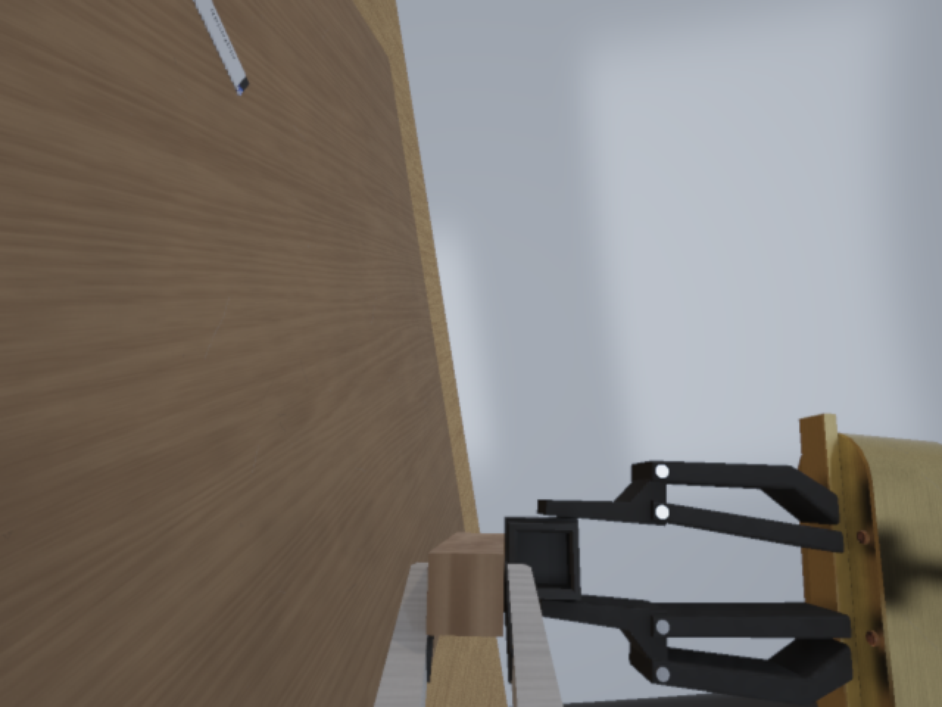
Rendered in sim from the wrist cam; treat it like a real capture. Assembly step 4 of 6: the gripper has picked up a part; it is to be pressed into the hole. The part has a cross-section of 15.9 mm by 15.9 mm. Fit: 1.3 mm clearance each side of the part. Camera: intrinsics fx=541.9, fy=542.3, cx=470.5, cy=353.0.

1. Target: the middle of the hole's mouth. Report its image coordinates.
(544, 560)
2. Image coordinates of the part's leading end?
(479, 558)
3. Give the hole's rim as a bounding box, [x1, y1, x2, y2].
[517, 532, 571, 589]
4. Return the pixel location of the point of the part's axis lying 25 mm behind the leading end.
(475, 568)
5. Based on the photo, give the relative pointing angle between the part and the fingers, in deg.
39
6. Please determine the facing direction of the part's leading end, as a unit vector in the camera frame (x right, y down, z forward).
[0.06, 0.26, 0.96]
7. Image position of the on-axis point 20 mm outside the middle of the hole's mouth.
(548, 567)
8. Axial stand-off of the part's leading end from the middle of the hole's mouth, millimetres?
Hard to tell from nearly end-on: about 0 to 19 mm. A side view would help.
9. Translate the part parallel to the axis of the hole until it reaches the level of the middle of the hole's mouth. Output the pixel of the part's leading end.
(481, 553)
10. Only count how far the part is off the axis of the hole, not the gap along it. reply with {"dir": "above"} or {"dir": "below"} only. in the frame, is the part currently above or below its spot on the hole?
{"dir": "above"}
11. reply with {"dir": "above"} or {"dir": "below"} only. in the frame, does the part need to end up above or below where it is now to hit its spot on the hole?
{"dir": "below"}
